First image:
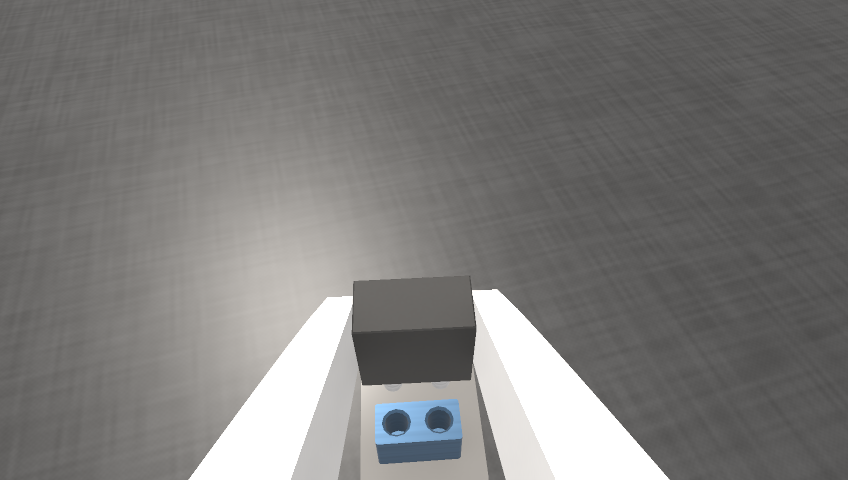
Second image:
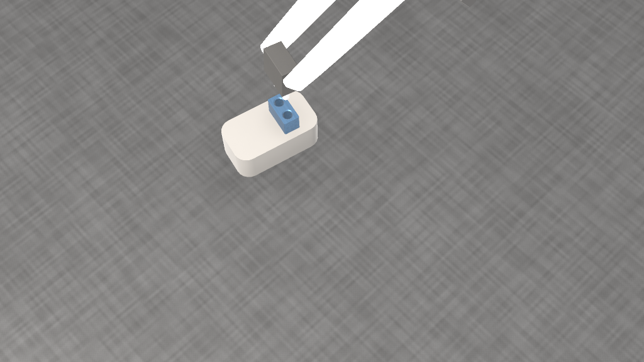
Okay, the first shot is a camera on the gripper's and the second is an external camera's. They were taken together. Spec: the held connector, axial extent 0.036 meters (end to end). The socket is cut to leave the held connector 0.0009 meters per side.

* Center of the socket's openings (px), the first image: (417, 421)
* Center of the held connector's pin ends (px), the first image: (416, 381)
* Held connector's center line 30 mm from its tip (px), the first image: (413, 319)
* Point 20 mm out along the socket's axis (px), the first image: (416, 385)
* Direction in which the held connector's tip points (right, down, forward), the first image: [0.01, 0.63, 0.77]
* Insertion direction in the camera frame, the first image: [0.01, 0.68, 0.74]
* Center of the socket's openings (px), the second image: (283, 108)
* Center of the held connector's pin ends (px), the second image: (281, 90)
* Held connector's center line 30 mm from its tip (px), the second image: (281, 63)
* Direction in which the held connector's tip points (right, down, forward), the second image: [-0.04, 0.50, 0.87]
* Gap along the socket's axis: 21.7 mm
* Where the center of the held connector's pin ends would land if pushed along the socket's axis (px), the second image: (282, 108)
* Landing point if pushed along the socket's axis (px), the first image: (418, 420)
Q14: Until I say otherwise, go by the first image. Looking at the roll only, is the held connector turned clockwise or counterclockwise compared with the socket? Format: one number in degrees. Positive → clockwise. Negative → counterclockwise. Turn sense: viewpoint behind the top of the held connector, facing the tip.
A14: +1
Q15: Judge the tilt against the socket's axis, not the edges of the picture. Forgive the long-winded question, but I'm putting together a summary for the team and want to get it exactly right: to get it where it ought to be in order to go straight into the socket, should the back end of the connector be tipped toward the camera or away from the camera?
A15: Away
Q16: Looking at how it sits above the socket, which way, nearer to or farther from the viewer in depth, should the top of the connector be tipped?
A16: Away from the viewer
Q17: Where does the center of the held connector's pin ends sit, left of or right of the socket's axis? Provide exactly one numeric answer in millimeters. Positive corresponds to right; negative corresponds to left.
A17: +0.2
